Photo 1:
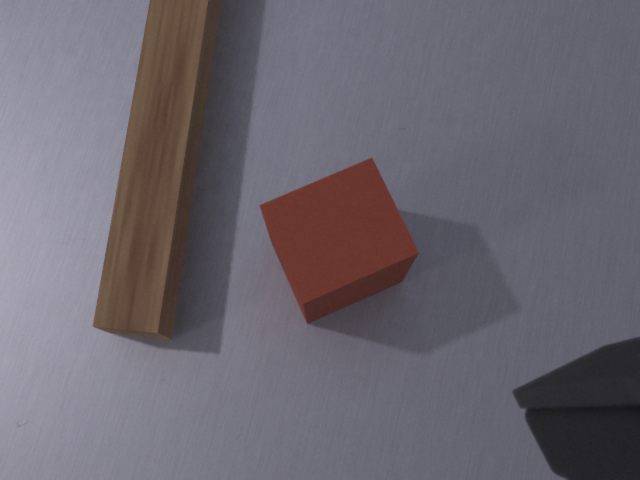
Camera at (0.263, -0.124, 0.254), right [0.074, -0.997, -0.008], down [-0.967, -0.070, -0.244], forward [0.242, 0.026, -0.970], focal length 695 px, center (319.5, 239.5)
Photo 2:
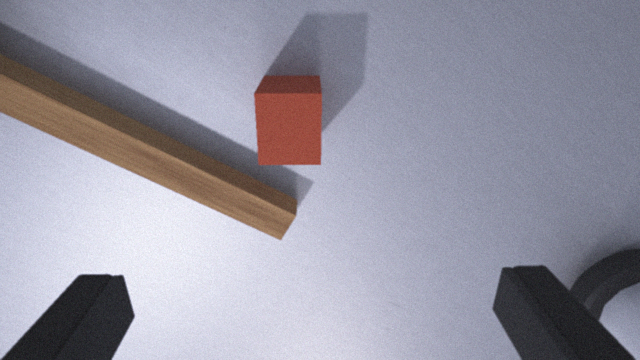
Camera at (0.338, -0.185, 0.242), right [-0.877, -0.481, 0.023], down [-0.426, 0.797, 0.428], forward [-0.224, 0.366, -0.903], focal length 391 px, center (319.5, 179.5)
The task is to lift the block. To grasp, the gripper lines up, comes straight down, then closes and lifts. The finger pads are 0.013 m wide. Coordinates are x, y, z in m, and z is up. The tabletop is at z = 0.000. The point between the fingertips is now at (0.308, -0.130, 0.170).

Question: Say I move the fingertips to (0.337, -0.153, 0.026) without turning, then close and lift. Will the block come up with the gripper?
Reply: No
